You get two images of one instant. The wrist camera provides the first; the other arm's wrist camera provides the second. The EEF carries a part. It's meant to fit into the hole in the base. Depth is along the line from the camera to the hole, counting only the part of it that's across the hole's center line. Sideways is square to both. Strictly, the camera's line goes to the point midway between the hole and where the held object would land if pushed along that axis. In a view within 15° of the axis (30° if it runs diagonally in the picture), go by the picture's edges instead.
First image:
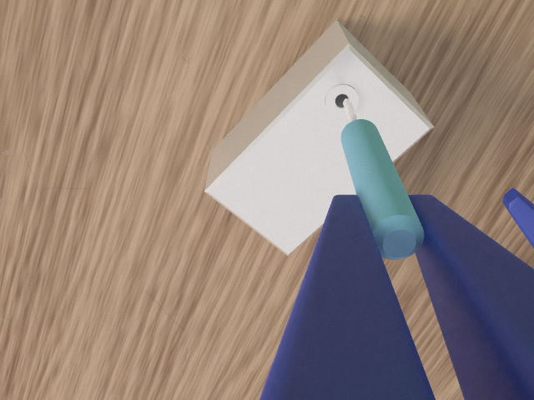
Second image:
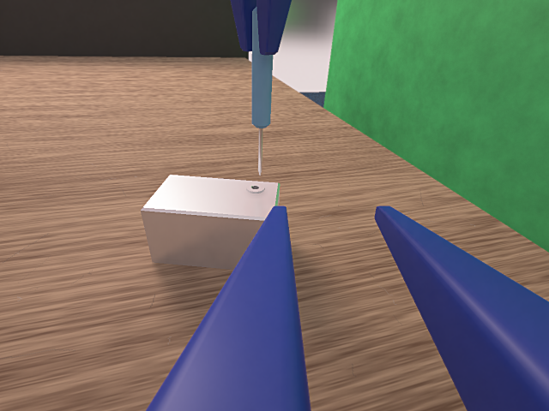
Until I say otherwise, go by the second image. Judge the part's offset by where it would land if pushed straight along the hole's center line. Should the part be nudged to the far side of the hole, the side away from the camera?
No
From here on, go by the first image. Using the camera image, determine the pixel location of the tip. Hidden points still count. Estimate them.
(345, 98)
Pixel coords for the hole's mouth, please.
(342, 101)
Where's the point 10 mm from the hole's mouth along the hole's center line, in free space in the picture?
(345, 111)
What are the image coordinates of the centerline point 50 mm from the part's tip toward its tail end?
(370, 165)
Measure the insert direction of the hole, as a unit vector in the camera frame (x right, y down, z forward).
[0.00, -0.48, 0.88]
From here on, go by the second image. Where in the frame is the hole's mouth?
(255, 187)
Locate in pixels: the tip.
(259, 175)
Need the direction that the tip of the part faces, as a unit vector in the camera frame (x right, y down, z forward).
[-0.04, 0.84, 0.54]
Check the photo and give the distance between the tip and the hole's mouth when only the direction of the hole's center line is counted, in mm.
7.1 mm
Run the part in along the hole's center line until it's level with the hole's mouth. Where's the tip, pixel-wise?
(259, 185)
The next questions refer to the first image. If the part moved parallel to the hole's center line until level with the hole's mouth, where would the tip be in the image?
(342, 92)
